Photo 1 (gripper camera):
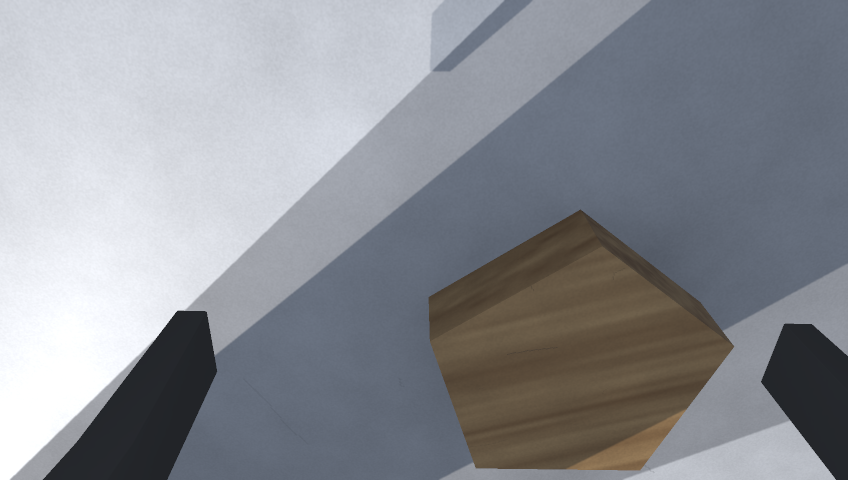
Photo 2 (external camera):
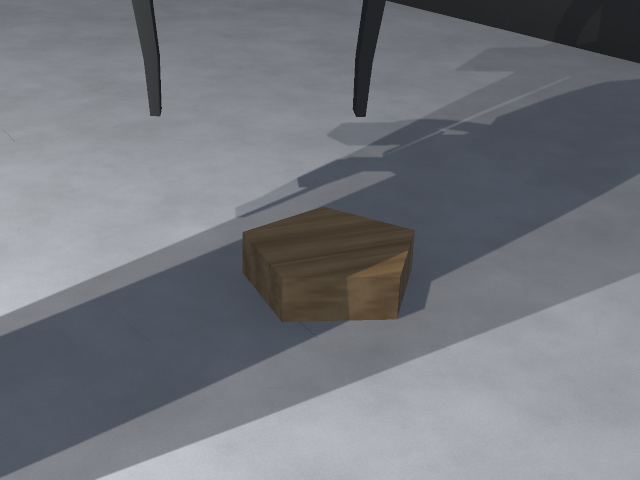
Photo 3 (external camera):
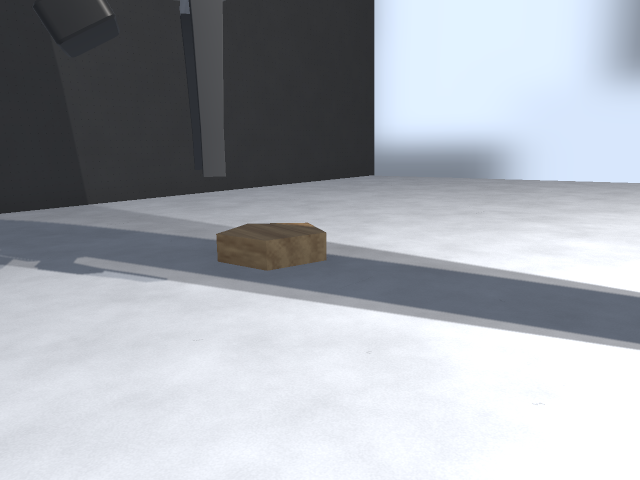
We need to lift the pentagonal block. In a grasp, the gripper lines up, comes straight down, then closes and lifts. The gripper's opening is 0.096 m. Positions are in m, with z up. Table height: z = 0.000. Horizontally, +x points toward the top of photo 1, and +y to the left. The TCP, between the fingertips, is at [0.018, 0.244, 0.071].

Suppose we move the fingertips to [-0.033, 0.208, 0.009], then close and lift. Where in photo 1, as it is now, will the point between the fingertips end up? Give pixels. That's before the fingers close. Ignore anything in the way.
[578, 350]

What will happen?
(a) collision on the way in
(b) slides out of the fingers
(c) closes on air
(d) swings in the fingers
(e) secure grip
e
